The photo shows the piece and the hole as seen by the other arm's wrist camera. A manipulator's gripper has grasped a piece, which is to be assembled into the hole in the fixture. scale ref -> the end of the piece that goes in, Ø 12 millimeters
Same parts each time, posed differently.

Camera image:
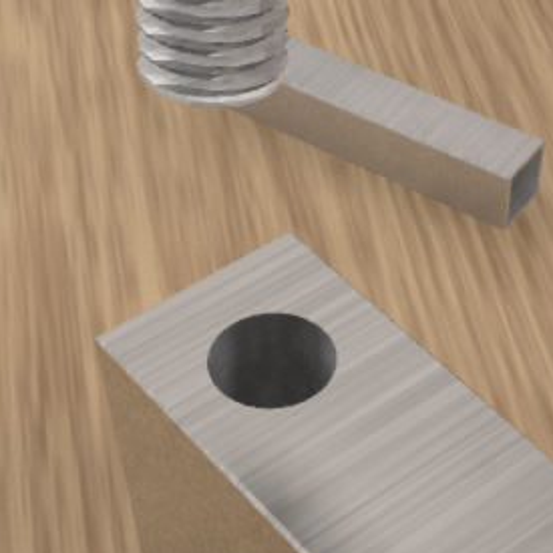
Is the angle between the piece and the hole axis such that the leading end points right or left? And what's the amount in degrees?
Left, 4 degrees

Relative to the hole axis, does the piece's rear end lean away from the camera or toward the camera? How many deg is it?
Away, 9 degrees

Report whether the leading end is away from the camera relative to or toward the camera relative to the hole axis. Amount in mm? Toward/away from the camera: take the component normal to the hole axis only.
Away, 3.7 mm

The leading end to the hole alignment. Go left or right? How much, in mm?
Right, 2.9 mm

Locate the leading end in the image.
(213, 74)

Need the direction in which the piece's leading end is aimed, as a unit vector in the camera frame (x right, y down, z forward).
[-0.04, 0.71, 0.70]

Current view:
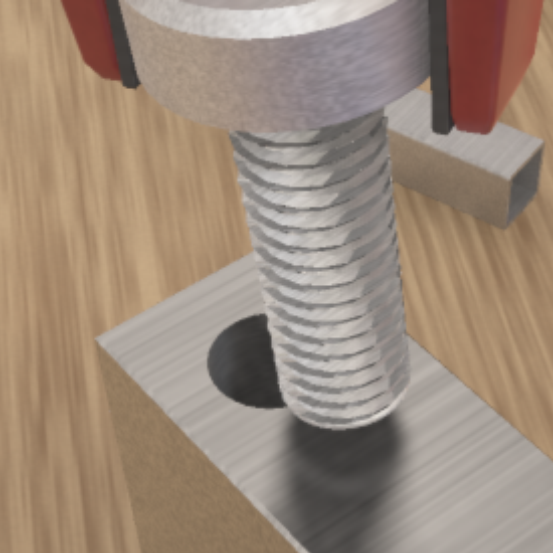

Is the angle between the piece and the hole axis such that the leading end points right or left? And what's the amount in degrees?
Right, 5 degrees

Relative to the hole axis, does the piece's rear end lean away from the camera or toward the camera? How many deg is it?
Away, 3 degrees

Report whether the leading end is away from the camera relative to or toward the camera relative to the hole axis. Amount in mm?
Toward, 6.5 mm

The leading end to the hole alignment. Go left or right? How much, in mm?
Left, 6.7 mm

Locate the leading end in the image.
(345, 383)

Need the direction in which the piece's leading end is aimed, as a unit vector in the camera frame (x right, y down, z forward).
[0.11, 0.63, 0.77]

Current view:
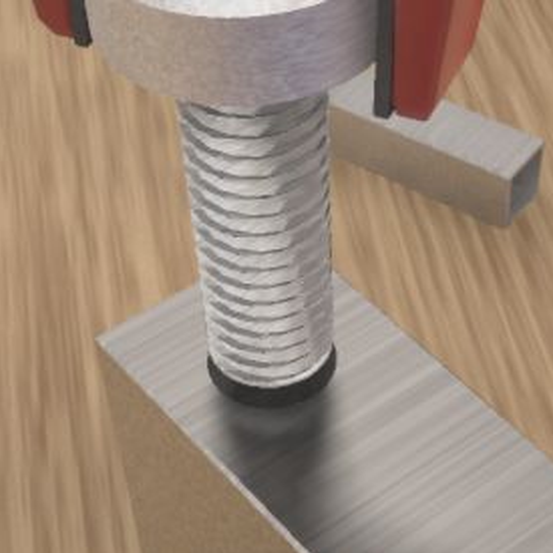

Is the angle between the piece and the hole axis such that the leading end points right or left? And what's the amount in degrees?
0 degrees

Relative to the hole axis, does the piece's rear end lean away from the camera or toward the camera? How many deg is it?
0 degrees

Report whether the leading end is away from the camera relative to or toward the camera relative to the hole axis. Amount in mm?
Toward, 0.1 mm

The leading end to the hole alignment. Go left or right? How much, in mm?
0.0 mm

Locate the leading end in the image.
(270, 342)

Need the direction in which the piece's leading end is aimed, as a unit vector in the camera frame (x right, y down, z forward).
[0.02, 0.60, 0.80]

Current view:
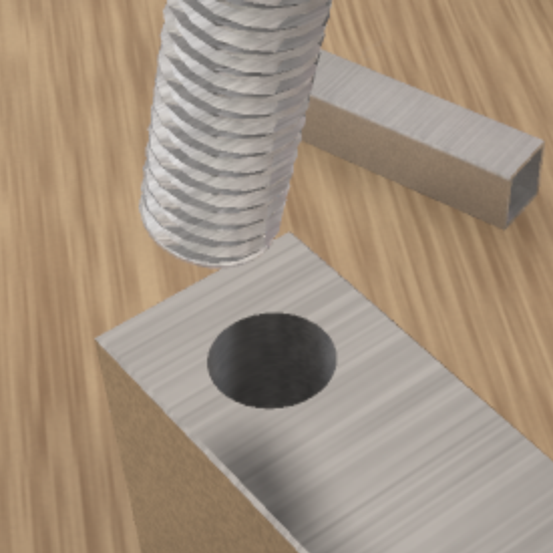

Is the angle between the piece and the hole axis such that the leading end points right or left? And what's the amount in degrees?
Left, 12 degrees

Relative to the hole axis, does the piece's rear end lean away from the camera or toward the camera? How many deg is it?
Toward, 5 degrees

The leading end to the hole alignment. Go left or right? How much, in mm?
Right, 4.4 mm

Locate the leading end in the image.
(209, 219)

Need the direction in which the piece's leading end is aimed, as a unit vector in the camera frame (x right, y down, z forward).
[-0.20, 0.53, 0.82]

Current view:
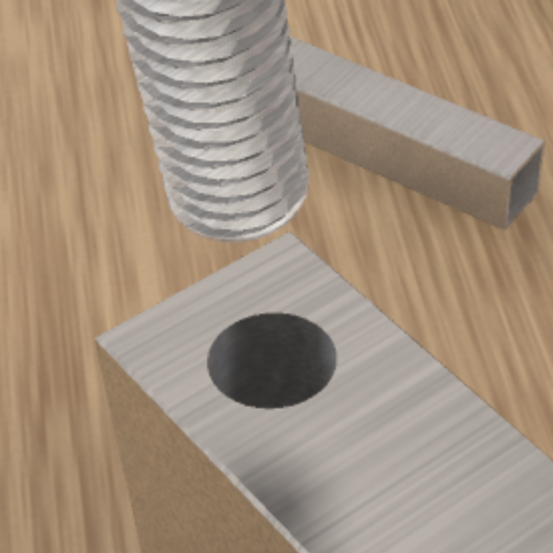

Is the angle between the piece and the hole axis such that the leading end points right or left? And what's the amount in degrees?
Right, 4 degrees

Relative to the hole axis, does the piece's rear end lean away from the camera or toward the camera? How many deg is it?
Toward, 6 degrees

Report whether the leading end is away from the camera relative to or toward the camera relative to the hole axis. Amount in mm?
Toward, 0.4 mm

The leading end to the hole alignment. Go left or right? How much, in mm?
Right, 1.7 mm

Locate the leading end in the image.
(239, 191)

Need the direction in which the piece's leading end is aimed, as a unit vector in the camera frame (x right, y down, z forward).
[0.08, 0.51, 0.86]
